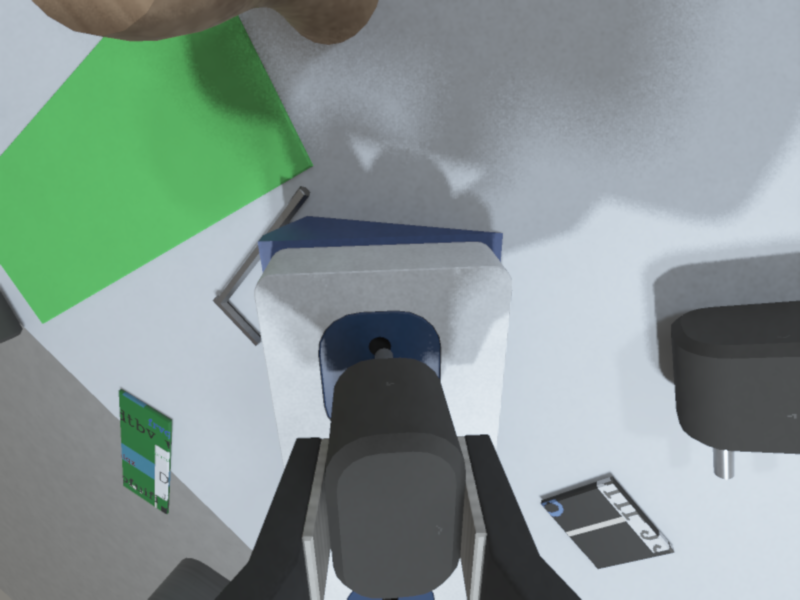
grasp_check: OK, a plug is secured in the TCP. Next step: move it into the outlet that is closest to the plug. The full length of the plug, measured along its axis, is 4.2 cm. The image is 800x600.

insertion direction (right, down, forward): [-0.06, -0.42, 0.90]
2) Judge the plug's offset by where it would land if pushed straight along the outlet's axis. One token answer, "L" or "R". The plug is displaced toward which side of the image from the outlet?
R
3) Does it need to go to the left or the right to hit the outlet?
left
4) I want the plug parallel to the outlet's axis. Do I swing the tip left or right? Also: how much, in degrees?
right, 1°
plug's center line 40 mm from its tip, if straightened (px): (391, 525)
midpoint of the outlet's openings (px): (381, 378)
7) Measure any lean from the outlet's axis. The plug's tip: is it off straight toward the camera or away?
Away, by 2°.
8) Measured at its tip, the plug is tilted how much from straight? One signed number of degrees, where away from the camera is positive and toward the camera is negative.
+2°
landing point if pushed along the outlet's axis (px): (384, 381)
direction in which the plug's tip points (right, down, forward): [-0.08, -0.39, 0.92]
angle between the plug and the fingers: 3°
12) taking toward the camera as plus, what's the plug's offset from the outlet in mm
-1 mm
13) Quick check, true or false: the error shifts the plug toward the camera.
False
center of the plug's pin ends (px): (384, 387)
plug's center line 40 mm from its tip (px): (396, 519)
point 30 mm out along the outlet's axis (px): (385, 465)
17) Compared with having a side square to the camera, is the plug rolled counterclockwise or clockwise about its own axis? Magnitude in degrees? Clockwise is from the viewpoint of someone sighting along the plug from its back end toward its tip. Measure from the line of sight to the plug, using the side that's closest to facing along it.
clockwise, 3°
